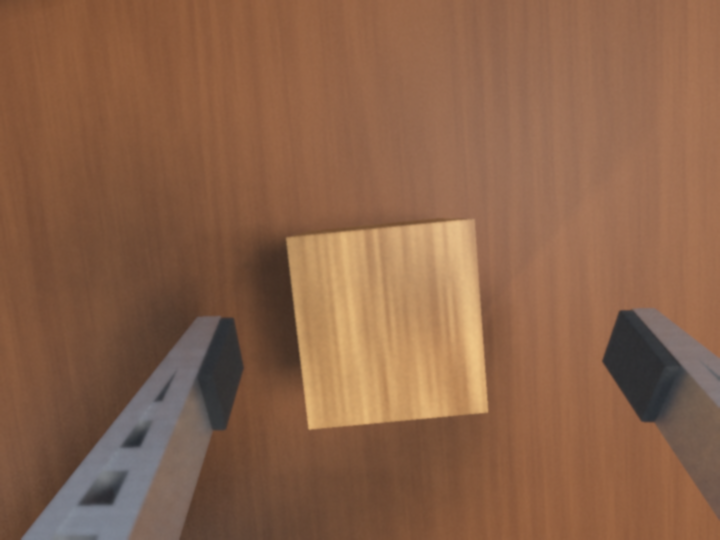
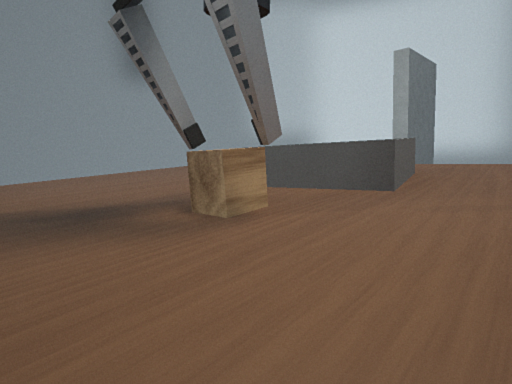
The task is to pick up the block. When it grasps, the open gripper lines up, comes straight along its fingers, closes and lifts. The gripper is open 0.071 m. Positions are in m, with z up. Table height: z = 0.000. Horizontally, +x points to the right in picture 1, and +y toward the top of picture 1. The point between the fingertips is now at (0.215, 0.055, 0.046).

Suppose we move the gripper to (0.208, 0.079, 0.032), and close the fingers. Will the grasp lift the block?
Yes.
